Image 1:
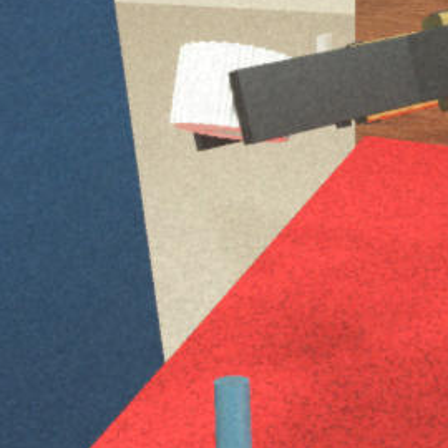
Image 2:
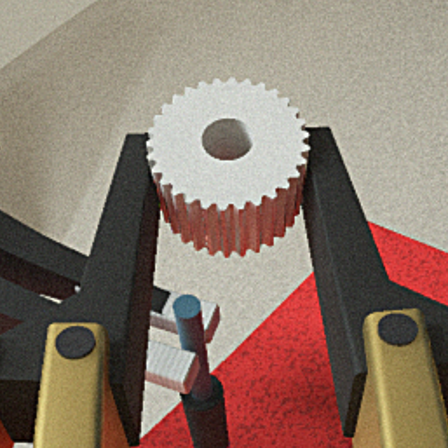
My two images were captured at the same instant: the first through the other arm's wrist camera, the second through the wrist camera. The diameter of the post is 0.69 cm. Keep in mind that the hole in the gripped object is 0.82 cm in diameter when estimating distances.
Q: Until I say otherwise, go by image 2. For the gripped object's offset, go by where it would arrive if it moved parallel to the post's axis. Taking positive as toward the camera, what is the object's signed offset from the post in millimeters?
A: +6.4 mm
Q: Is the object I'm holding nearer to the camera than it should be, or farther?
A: It's nearer than it should be.
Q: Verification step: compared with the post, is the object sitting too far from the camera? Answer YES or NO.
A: NO
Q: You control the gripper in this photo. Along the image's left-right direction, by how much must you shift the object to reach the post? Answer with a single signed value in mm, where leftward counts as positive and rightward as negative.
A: +11.3 mm
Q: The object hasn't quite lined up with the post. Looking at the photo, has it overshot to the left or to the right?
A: It has overshot to the right.
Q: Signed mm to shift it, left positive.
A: 11.3 mm
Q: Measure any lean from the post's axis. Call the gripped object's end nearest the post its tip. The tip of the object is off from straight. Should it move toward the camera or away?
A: toward
